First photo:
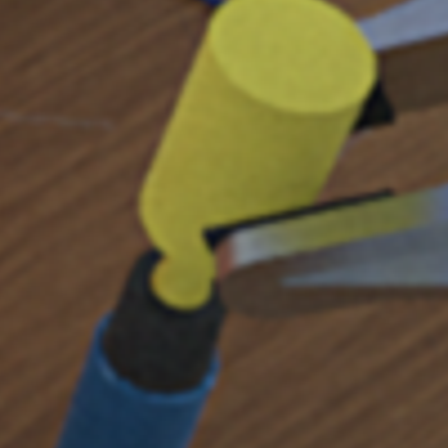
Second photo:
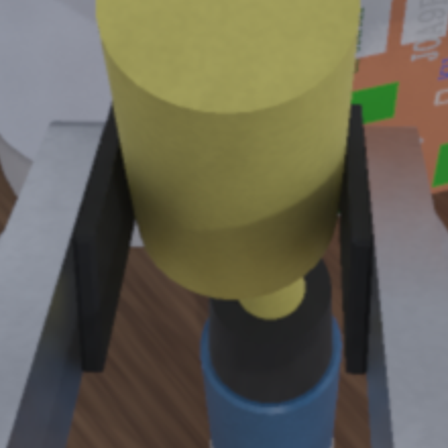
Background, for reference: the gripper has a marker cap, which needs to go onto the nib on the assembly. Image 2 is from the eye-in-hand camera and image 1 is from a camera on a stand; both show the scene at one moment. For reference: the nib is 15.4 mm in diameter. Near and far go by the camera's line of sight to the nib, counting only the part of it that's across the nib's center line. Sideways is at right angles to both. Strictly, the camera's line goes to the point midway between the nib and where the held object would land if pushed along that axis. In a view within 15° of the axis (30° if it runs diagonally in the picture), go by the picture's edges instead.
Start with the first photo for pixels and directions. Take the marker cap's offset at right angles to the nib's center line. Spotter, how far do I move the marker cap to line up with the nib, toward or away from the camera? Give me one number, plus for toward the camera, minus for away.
-2.9 mm

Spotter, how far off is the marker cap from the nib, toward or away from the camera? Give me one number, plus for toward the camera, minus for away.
+2.9 mm

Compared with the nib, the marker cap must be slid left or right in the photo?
Left

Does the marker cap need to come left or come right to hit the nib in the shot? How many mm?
Left, 1.4 mm

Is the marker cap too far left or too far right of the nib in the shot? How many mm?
Right, 1.4 mm

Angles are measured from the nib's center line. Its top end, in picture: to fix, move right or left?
left
